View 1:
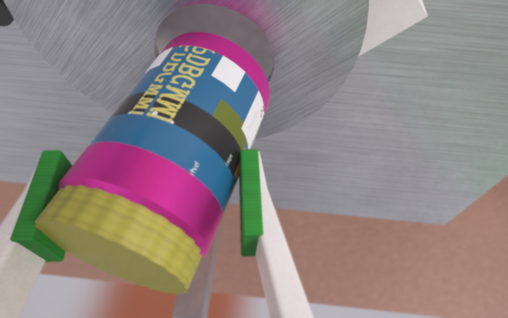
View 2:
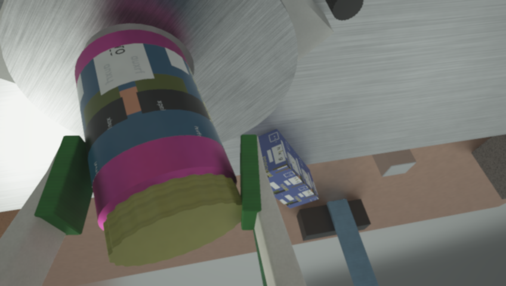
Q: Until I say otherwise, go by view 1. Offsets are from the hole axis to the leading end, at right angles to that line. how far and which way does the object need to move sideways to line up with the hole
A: 3.3 mm left
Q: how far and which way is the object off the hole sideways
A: 3.3 mm right
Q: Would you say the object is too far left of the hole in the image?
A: No
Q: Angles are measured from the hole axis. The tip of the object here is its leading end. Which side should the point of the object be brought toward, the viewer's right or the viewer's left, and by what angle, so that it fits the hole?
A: The viewer's left, 12°
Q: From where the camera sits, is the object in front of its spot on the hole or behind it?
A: behind
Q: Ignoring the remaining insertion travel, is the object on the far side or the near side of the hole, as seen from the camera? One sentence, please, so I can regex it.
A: It is on the far side.
